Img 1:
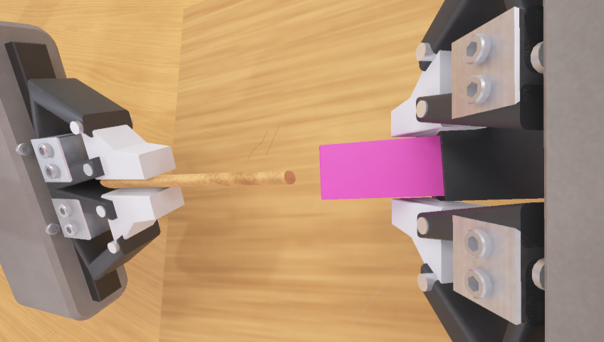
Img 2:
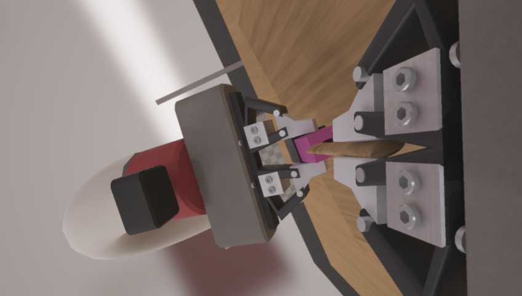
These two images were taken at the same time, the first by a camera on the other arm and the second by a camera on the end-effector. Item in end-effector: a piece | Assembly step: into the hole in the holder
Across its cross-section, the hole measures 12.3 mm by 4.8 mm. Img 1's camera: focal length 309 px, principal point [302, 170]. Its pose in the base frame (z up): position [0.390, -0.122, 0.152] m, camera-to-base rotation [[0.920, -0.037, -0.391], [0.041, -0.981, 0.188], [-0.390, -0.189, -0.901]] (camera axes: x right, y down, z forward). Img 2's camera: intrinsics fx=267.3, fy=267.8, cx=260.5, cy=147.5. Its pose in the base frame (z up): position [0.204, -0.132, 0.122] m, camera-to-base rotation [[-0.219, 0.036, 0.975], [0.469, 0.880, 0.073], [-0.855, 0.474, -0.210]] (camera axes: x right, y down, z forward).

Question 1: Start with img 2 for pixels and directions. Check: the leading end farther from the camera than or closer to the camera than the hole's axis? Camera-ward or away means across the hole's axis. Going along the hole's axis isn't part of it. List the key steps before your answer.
Img 2: leading end at [316, 148], hole at [329, 142]
Img 1: leading end at [290, 177], hole at [327, 175]
Let g be the gap along the axis, d the offset away from img 2's camera, and s the offset downward in img 2
s ≈ 2.5 mm
In img 2 it looks -7.6 mm out along the axis: 0.33 g + 0.94 d - 0.02 s = -7.6
In img 1 it looks 12.1 mm out along the axis: 0.98 g - 0.18 d + 0.04 s = 12.1
Solving: g = 10.1 mm, d = -11.6 mm
Answer: Closer
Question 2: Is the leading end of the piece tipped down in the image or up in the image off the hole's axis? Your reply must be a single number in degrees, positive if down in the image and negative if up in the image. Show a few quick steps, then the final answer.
Leading end at [316, 148]
50 mm back along its center line: [355, 148]
If it were straight, that would be at [353, 146]
The difference has a component of 2.6 px down in the image
At about 2.56 px/mm, that's 2.6 / 2.56 = 1.0 mm
Its back end leans asin(1.0 / 50) = 1° that way, so its leading end points up in the image
Answer: -1
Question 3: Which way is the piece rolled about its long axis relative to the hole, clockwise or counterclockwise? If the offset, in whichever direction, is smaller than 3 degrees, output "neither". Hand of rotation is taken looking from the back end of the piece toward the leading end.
neither
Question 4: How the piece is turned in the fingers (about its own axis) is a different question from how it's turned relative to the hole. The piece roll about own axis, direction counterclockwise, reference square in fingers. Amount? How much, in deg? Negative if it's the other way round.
21
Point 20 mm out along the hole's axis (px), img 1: [274, 177]
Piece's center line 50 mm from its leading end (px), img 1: [161, 181]
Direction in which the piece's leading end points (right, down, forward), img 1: [0.96, -0.03, -0.27]
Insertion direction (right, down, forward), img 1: [0.96, -0.06, -0.26]
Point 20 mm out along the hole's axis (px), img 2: [341, 141]
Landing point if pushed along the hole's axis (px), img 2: [311, 148]
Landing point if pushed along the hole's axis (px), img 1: [320, 175]
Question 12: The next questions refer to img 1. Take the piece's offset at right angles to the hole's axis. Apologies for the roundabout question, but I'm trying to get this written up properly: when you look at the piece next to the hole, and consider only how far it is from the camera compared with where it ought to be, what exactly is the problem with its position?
It's too close to the camera
